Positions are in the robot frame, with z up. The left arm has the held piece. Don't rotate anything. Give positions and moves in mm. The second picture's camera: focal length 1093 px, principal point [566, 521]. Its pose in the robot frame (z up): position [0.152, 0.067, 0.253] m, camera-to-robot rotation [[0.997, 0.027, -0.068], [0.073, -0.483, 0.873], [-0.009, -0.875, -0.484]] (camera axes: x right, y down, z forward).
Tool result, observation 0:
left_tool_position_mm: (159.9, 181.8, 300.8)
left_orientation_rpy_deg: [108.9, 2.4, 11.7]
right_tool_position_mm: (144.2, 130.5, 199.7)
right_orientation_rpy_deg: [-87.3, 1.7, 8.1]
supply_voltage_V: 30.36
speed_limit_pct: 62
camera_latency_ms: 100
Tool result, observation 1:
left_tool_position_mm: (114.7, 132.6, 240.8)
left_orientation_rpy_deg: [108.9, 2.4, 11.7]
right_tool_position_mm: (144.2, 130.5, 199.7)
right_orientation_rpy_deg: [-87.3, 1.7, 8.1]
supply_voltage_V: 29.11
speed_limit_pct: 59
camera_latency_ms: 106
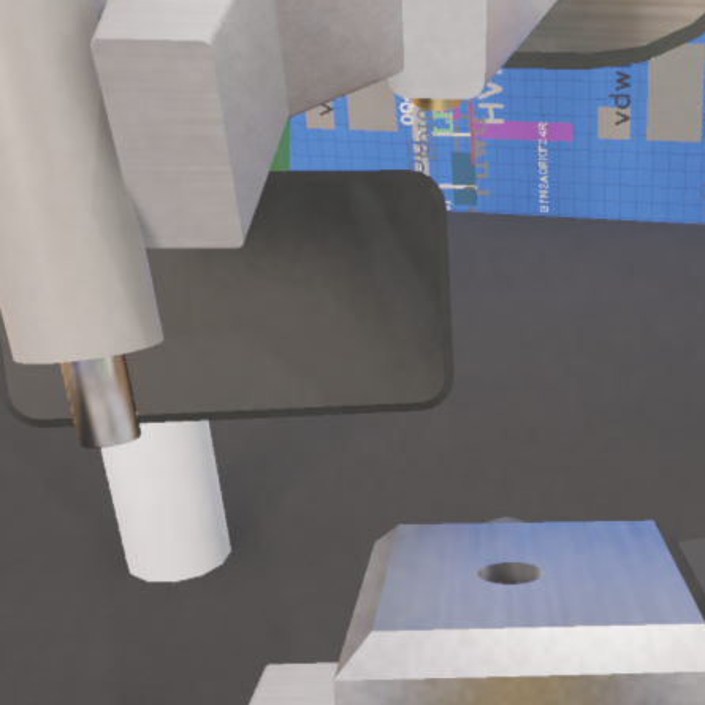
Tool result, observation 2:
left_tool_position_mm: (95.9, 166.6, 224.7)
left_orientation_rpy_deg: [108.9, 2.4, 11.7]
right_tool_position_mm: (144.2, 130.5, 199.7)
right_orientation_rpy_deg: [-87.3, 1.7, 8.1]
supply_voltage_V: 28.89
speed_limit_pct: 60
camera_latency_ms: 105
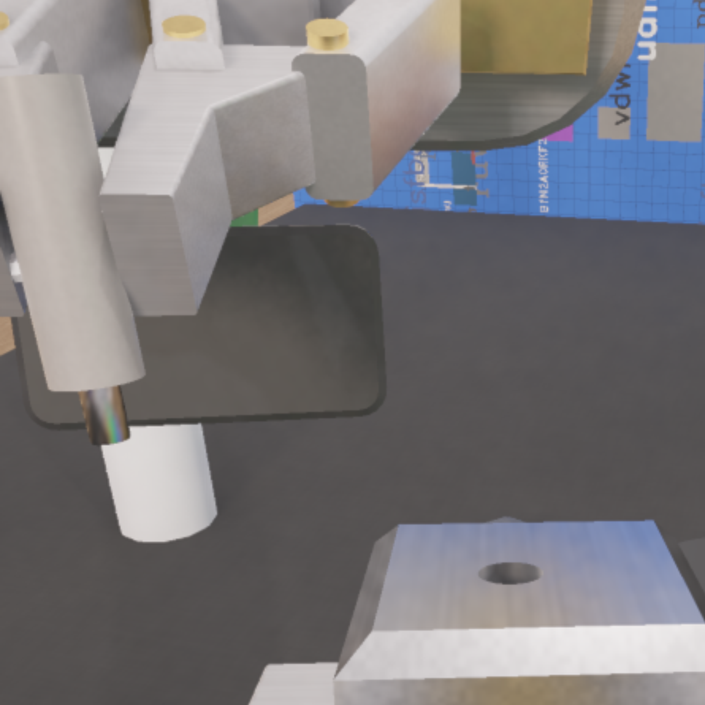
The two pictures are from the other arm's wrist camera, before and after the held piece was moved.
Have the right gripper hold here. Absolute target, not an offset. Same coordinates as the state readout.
(144.2, 130.5, 199.7)
